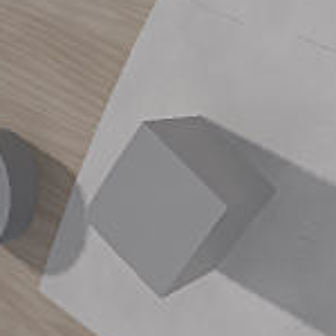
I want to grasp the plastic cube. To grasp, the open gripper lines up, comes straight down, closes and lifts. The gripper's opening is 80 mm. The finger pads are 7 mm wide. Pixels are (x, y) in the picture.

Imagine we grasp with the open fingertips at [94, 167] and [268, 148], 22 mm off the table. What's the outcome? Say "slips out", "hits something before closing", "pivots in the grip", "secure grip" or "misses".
slips out
